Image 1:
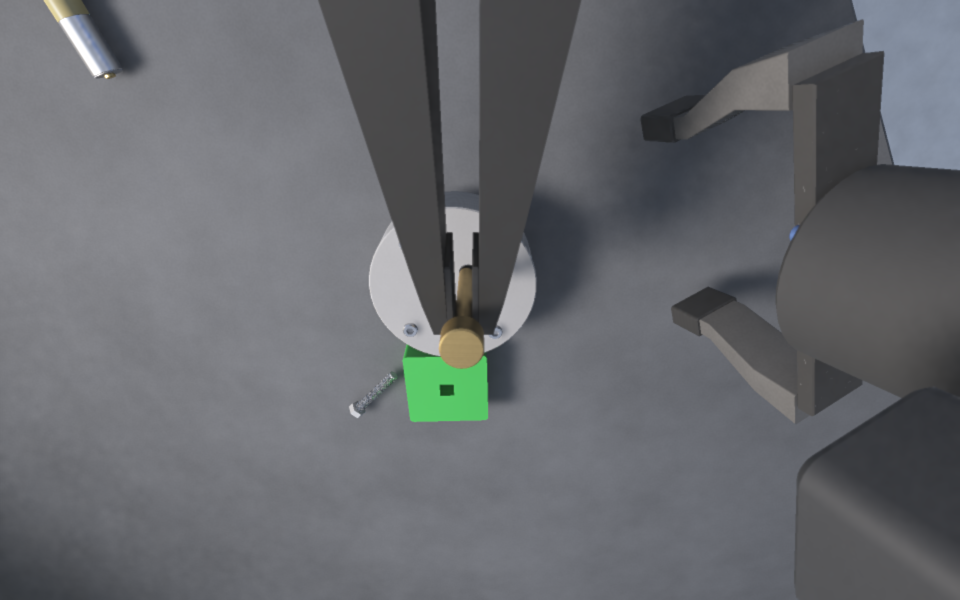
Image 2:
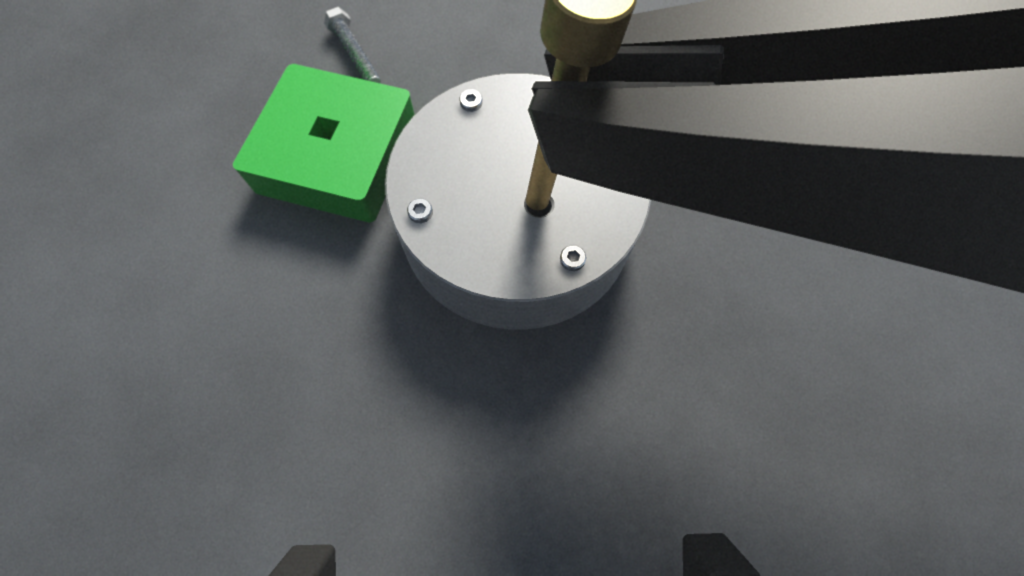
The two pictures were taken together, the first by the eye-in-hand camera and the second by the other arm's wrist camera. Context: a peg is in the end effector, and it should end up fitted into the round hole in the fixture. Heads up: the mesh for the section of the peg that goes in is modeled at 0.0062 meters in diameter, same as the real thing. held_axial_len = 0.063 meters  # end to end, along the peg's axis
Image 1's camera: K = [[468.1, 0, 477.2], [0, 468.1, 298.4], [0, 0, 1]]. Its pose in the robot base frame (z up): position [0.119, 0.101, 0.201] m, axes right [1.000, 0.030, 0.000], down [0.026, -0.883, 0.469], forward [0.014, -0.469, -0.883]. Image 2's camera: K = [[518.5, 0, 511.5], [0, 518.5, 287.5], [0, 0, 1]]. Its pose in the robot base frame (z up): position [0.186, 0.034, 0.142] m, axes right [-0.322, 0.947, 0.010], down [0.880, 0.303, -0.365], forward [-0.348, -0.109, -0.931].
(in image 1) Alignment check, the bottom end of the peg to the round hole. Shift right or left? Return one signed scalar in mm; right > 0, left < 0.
0.9
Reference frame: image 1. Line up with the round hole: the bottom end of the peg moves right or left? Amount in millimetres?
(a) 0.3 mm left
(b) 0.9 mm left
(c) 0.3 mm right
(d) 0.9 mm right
d
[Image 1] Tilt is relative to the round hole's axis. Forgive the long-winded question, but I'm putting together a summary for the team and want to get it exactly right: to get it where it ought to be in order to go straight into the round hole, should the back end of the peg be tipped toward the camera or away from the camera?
Away
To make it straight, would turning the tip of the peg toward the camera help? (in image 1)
Yes
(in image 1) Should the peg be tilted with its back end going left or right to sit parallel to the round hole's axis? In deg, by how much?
0°
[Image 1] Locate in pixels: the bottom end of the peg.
(466, 274)
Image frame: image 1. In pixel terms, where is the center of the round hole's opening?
(468, 272)
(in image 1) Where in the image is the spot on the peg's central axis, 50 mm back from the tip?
(462, 329)
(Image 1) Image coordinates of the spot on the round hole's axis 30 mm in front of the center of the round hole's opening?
(467, 307)
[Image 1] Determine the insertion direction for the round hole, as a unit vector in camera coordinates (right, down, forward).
[0.00, -0.47, 0.88]
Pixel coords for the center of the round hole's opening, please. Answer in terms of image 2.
(539, 204)
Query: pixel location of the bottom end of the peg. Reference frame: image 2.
(537, 199)
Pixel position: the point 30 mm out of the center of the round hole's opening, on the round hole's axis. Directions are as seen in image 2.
(547, 129)
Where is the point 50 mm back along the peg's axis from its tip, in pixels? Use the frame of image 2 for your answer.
(575, 53)
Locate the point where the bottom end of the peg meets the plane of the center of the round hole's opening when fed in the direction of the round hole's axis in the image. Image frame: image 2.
(537, 200)
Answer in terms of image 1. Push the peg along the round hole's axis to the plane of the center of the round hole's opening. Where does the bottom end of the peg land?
(466, 274)
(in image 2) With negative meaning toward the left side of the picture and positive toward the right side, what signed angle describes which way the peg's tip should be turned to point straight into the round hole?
+5°
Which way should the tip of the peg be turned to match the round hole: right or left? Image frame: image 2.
Right
